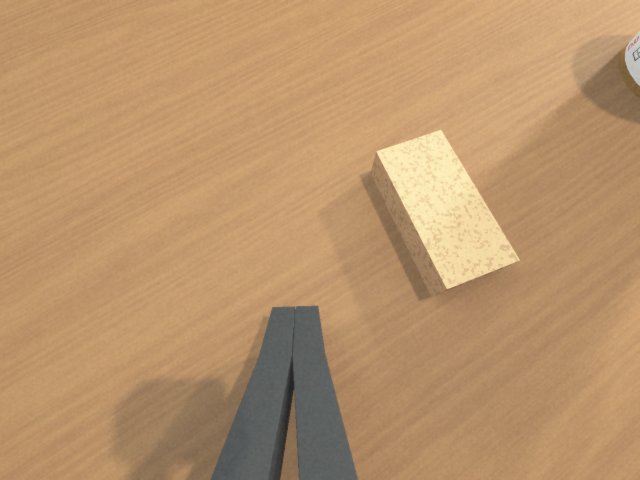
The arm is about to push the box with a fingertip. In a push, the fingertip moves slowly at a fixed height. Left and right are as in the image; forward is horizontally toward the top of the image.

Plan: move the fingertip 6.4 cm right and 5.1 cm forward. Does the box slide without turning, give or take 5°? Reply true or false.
true

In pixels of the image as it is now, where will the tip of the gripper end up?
(429, 212)
